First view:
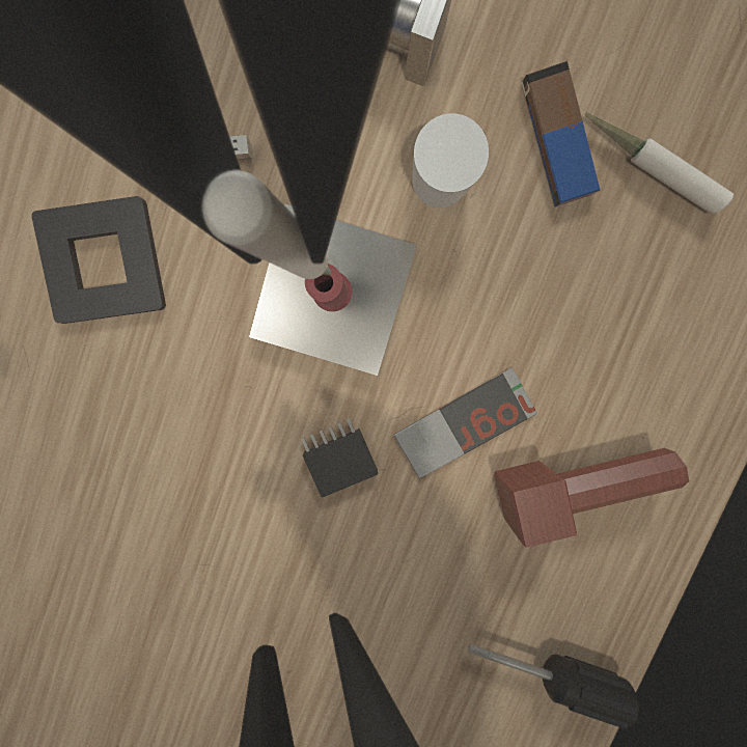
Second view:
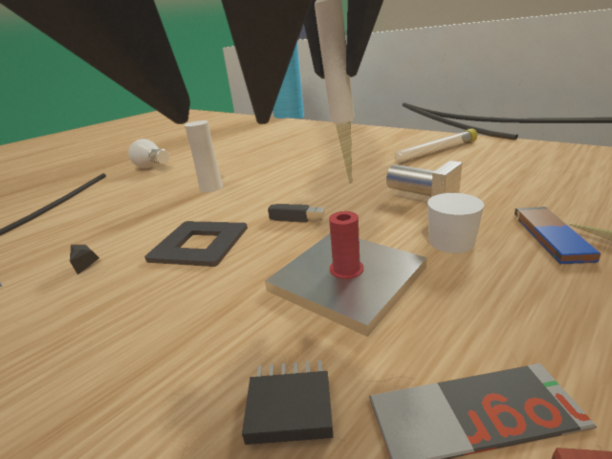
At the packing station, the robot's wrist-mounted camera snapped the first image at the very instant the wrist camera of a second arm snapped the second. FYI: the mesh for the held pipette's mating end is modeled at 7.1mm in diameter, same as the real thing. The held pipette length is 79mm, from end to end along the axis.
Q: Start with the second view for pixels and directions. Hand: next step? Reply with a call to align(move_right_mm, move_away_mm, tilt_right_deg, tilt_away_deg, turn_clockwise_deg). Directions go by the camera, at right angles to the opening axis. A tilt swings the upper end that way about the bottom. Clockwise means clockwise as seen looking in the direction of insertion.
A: align(-4.5, 0.9, 4, 0, 0)
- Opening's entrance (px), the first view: [323, 282]
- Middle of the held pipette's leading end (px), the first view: [329, 273]
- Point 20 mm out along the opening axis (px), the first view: [316, 274]
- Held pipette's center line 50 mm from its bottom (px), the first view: [289, 245]
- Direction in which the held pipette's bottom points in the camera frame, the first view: [0.07, -0.13, 0.99]
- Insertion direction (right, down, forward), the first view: [0.00, -0.10, 1.00]
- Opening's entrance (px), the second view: [343, 217]
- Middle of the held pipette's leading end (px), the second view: [350, 183]
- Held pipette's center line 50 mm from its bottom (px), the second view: [337, 75]
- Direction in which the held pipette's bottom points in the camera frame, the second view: [0.17, 0.87, 0.46]
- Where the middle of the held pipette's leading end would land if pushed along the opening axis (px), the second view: [352, 217]
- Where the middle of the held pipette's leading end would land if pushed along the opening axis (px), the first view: [335, 281]
